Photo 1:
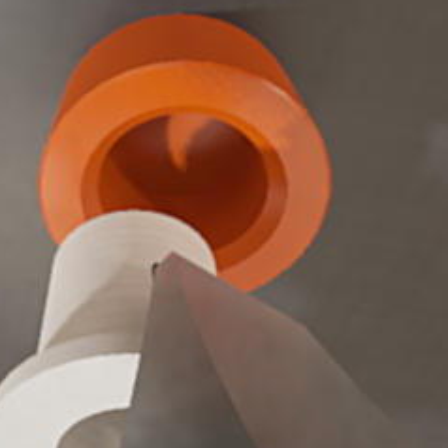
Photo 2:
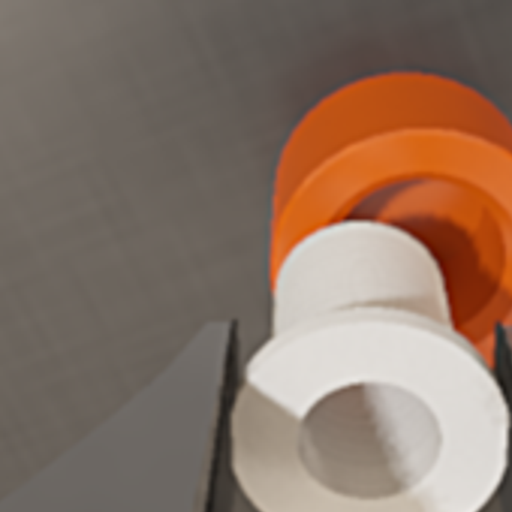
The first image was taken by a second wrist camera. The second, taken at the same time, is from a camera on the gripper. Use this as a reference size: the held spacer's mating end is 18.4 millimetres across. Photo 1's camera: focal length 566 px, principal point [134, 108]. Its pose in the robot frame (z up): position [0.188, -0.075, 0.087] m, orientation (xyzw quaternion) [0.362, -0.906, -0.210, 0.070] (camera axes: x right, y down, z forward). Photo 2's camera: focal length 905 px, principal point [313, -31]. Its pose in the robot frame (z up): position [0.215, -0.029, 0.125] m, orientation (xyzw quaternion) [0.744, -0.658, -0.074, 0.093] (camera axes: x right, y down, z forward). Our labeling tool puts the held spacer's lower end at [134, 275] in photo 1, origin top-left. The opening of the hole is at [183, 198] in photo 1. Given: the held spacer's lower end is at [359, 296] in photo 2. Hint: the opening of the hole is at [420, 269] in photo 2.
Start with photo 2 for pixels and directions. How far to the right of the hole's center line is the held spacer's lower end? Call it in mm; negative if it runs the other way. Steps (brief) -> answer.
Leading end at [359, 296], hole at [420, 269]
Gap along the axis ≈ 7.8 mm
Pushed straight in, it lands at [355, 257]
Its miss has a component of 62.1 px to the left
Scale that way ≈ 8.42 px/mm
Offset = 62.1 / 8.42 = 7.4 mm
=> -7.4
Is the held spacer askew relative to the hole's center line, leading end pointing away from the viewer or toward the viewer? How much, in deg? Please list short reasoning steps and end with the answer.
If it were straight, the held spacer would be seen about 34° from end-on
It's seen about 36° from end-on
Its tail end leans 36 - 34 = 2° away from the viewer, so its leading end points toward the viewer
=> Toward, 2°
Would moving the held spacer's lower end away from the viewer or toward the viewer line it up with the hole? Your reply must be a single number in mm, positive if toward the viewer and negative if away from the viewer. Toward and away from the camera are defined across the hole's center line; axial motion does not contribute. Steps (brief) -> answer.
Photo 2: leading end at [359, 296], hole at [420, 269]
Photo 1: leading end at [134, 275], hole at [183, 198]
Let g be the gap along the axis, d the offset away from photo 2's camera, and s the offset to the right in photo 2
s ≈ -7.4 mm
In photo 2 it looks 1.5 mm out along the axis: 0.54 g + 0.84 d + 0.05 s = 1.5
In photo 1 it looks -6.4 mm across the axis (right is positive): 0.84 d + 0.55 s = -6.4
Solving: g = 7.8 mm, d = -2.8 mm
=> -2.8
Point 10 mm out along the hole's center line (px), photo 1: [188, 251]
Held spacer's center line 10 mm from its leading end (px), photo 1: [134, 348]
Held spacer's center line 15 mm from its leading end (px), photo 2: [365, 395]
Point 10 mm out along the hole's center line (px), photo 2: [431, 320]
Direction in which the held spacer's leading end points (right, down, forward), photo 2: [0.01, -0.28, 0.96]
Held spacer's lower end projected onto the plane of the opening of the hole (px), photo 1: [135, 232]
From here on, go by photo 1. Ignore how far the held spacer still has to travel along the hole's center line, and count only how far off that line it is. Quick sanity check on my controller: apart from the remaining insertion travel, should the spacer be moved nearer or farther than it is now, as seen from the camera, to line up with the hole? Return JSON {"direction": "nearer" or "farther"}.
{"direction": "nearer"}
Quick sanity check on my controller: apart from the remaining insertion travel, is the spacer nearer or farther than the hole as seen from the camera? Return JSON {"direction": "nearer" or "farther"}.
{"direction": "farther"}
